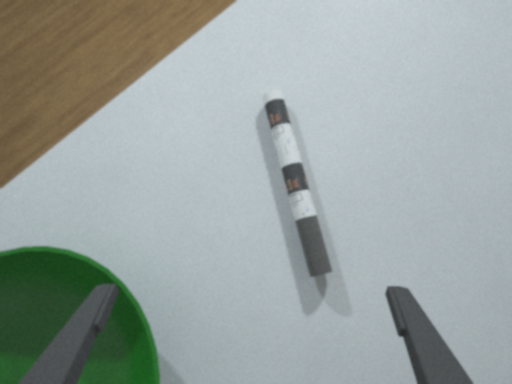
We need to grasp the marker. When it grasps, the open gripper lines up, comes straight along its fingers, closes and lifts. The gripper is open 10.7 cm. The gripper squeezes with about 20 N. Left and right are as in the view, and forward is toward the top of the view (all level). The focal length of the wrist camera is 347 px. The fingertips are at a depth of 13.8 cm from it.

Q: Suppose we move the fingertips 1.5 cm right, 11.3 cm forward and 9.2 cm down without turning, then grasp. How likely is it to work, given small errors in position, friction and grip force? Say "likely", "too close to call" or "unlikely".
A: unlikely

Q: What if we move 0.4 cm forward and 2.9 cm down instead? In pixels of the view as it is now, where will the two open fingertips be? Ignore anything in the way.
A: (144, 276) and (366, 277)

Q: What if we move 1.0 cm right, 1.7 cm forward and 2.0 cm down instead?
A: (160, 248) and (391, 248)

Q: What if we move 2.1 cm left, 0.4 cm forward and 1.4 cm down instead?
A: (86, 277) and (326, 278)
